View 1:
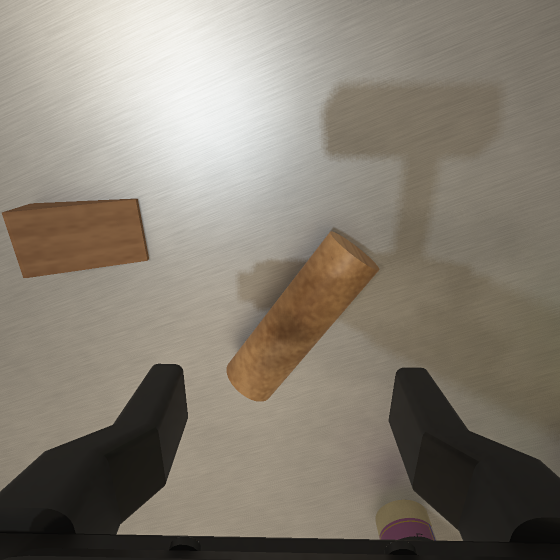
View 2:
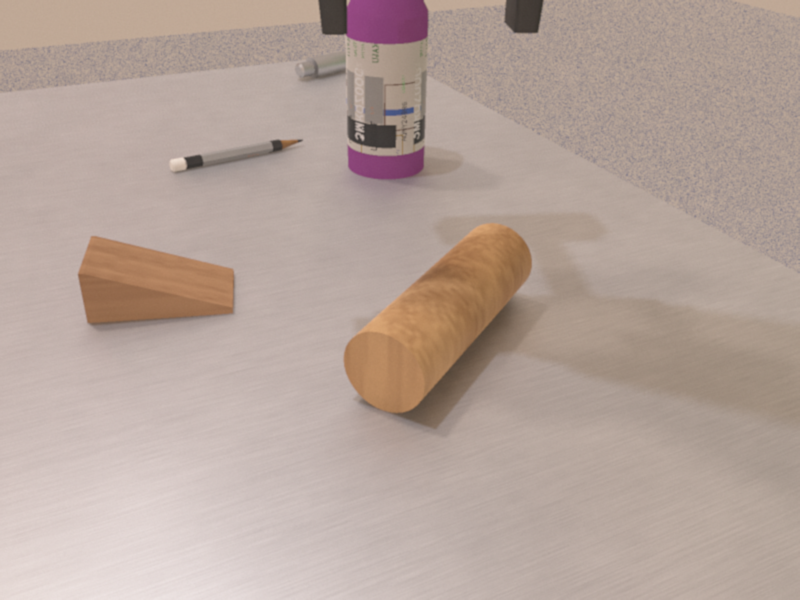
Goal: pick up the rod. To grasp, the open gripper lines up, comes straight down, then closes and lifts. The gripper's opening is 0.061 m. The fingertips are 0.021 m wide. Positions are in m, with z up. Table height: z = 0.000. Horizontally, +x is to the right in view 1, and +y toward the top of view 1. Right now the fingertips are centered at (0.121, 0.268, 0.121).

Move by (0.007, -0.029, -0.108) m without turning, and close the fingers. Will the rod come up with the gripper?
Yes.
